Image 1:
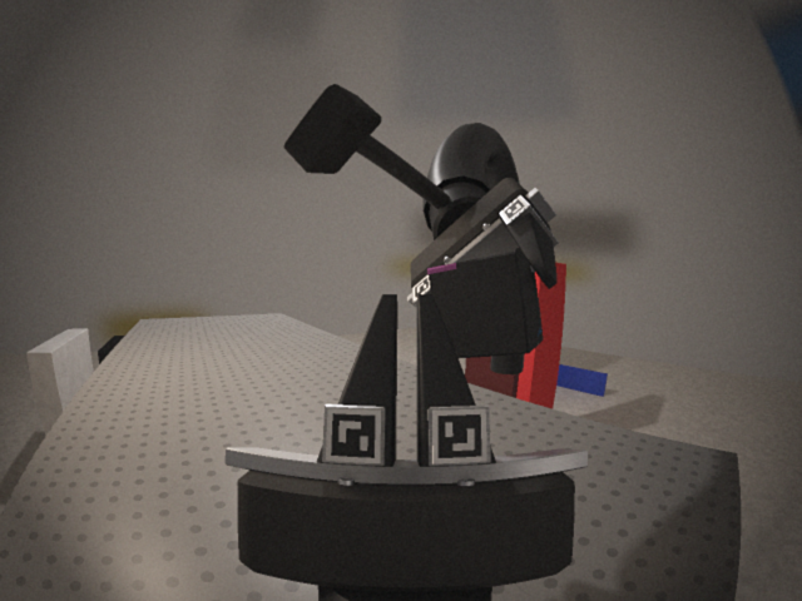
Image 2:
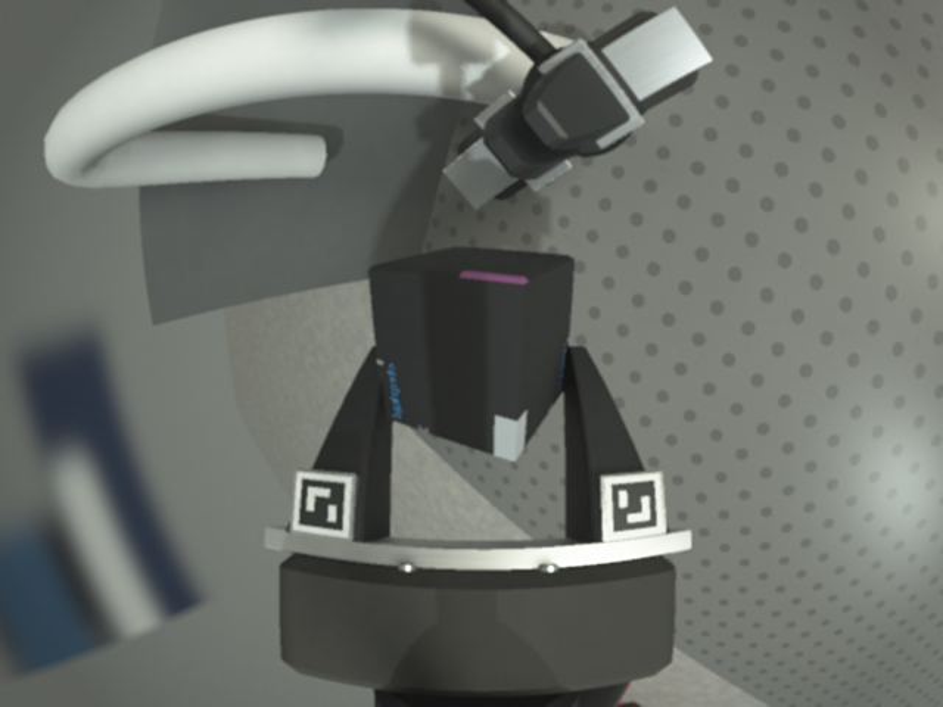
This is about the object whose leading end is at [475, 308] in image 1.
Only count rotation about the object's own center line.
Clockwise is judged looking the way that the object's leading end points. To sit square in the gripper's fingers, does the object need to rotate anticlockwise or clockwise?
clockwise

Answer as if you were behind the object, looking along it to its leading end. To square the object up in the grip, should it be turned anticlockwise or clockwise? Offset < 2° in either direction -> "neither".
clockwise
